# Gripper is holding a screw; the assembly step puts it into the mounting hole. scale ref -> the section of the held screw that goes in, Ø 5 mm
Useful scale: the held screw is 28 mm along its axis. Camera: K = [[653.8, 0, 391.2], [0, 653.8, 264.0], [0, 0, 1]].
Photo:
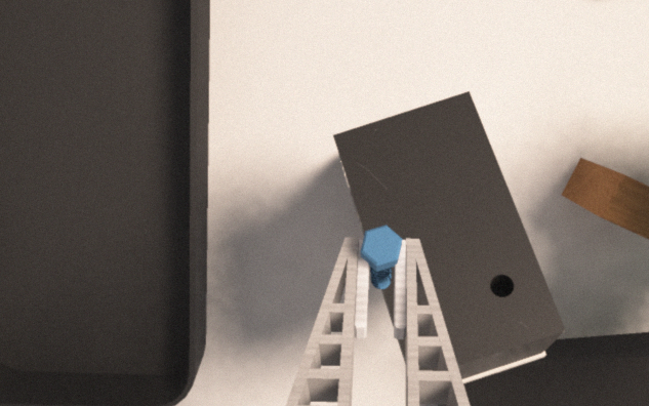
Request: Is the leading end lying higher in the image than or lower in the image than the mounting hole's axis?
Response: lower
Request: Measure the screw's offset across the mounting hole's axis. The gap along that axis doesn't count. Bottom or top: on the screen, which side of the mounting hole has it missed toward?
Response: bottom
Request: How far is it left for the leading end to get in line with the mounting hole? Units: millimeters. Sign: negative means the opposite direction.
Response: -30.8
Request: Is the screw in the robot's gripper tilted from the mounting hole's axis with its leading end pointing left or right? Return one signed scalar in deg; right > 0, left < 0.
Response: -5
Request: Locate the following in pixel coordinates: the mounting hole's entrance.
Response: (502, 285)
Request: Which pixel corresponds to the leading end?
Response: (380, 279)
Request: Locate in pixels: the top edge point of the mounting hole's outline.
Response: (501, 274)
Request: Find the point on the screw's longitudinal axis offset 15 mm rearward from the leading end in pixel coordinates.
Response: (381, 262)
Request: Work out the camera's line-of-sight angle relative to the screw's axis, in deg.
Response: 15
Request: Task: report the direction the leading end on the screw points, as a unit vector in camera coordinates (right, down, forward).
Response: [-0.02, 0.28, 0.96]
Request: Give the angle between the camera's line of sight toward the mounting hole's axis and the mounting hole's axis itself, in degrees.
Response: 15
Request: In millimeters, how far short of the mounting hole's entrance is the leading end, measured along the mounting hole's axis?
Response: Unclear when looking along the axis: probably 10 to 29 mm. A side view would settle it.
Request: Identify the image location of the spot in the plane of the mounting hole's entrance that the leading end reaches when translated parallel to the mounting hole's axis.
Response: (385, 294)
